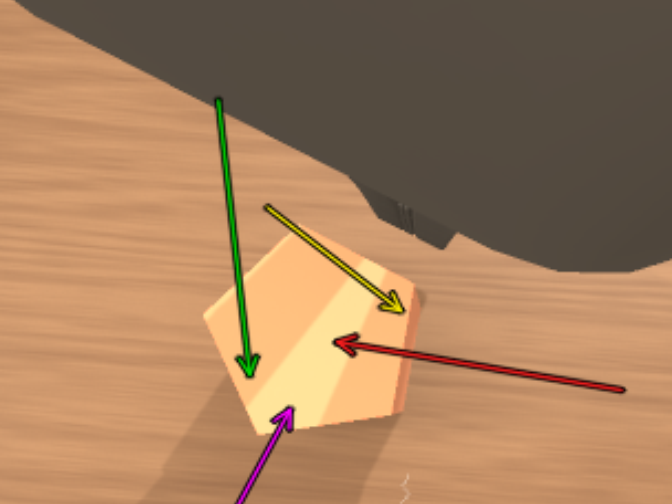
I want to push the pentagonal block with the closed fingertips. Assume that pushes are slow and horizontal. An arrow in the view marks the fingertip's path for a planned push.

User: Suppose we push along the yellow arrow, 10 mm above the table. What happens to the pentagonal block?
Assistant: It slides, and turns clockwise by about 60° (seen from above).
